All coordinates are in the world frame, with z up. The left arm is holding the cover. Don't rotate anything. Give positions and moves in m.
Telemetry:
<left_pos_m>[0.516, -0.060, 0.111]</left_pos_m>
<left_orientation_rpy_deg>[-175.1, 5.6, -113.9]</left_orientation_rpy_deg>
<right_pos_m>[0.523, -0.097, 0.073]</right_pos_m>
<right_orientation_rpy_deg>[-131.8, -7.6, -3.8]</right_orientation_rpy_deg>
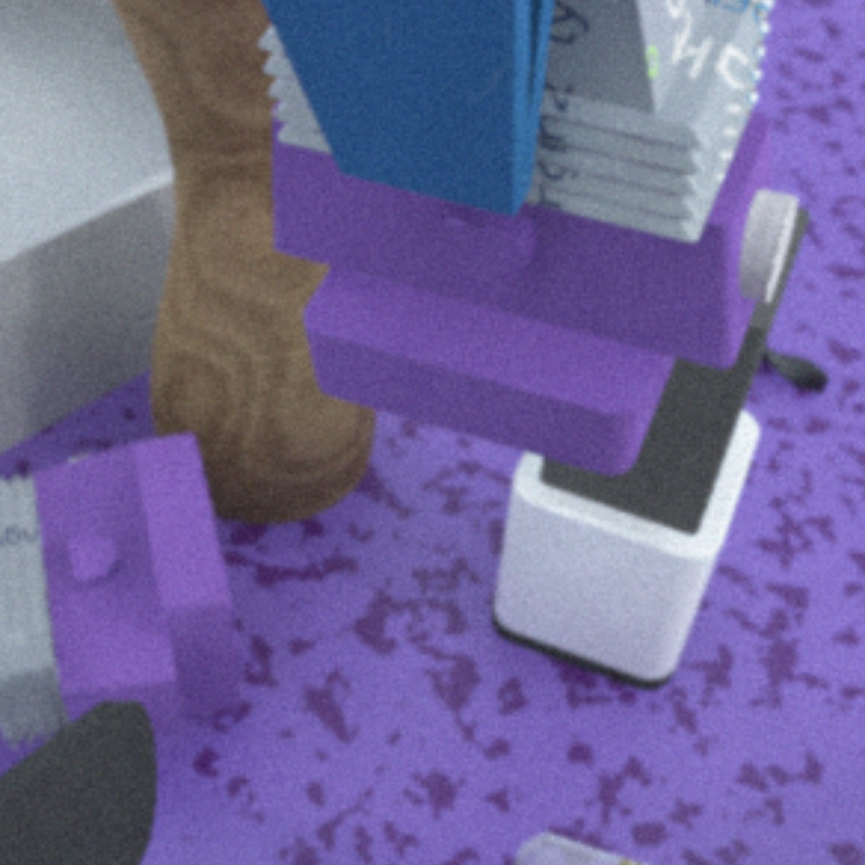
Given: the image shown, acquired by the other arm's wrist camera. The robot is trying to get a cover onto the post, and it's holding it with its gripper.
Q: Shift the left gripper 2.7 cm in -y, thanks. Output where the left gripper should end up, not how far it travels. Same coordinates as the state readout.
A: [0.516, -0.087, 0.111]

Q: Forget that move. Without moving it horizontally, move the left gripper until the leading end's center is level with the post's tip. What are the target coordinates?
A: [0.516, -0.060, 0.098]
